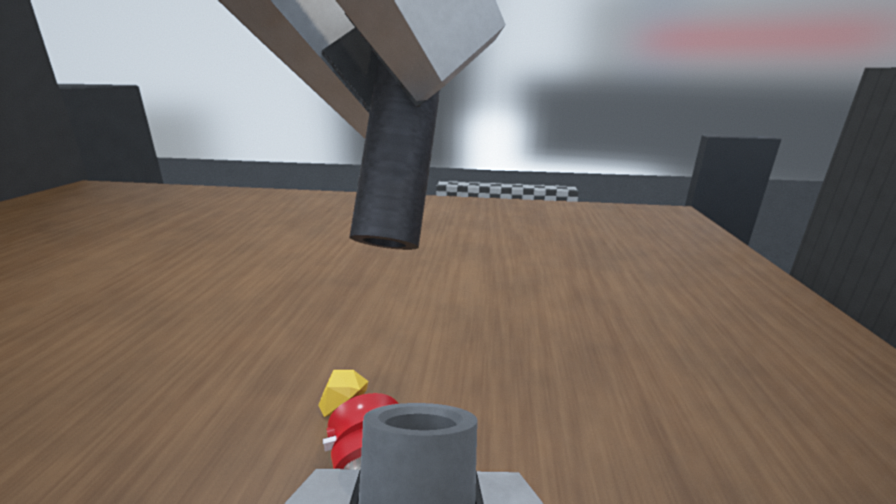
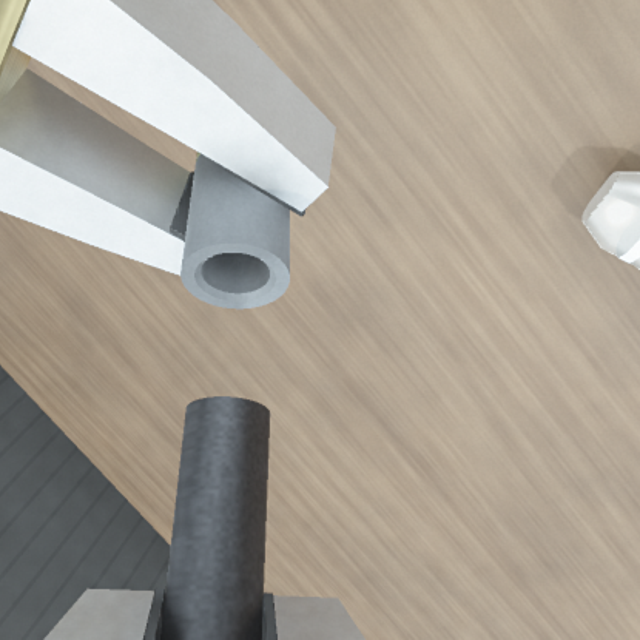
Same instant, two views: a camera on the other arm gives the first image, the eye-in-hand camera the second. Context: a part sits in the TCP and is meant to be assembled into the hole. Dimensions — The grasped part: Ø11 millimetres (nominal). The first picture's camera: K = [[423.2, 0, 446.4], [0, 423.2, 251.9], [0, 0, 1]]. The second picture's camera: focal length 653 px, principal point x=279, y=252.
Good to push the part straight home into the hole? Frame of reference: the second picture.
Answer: No. Tilt the part's rear end 6 degrees to the near side, pivoting on its tip. Move the part 7.7 mm to the far side. Then push it straight in.
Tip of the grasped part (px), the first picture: x=384, y=242
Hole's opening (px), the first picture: x=420, y=417
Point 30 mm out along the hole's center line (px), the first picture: x=428, y=231
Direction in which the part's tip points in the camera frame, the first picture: [-0.12, 0.98, -0.15]
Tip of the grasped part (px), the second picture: x=228, y=411
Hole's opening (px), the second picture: x=235, y=278
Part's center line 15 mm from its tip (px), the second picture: x=219, y=535
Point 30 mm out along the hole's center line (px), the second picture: x=222, y=454
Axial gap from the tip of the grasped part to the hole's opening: 27.4 mm
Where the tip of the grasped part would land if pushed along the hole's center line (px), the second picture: x=239, y=249
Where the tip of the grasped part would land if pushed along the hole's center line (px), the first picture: x=374, y=422
